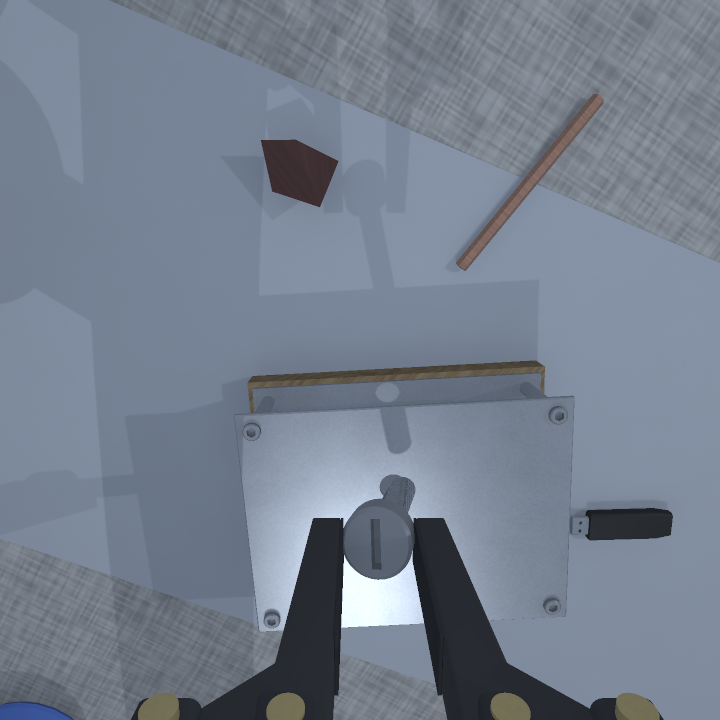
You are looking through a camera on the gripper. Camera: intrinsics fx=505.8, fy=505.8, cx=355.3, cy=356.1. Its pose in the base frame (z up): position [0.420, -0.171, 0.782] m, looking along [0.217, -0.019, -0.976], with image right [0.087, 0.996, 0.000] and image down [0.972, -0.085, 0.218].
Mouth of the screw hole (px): (393, 486)
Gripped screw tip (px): (402, 489)
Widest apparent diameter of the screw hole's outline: 27 px
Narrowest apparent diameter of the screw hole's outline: 25 px
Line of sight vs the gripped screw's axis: 14 degrees
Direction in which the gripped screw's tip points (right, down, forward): [0.20, 0.03, 0.98]
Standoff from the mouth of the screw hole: 11.6 mm
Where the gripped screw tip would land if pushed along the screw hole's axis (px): (399, 472)
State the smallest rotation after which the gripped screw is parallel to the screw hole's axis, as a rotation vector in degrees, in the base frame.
[-10, 15, 0]
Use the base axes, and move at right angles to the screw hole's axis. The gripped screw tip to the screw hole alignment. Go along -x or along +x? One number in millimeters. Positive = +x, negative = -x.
5.0
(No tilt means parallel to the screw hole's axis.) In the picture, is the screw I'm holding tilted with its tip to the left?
No
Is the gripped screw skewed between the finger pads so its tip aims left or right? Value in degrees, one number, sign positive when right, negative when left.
12
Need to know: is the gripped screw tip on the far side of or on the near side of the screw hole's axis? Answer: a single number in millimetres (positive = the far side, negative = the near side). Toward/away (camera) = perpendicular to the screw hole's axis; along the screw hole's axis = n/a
-4.8
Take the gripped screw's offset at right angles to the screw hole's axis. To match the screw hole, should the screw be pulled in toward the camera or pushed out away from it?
Pushed out
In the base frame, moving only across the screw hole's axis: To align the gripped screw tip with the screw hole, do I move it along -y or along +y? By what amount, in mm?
-y, 2.5 mm
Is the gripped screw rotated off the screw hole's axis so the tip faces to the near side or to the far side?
Far side
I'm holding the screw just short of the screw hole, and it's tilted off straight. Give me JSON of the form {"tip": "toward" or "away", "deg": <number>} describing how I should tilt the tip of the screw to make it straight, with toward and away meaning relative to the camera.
{"tip": "toward", "deg": 16}
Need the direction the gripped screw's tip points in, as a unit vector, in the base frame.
[0.26, 0.18, -0.95]
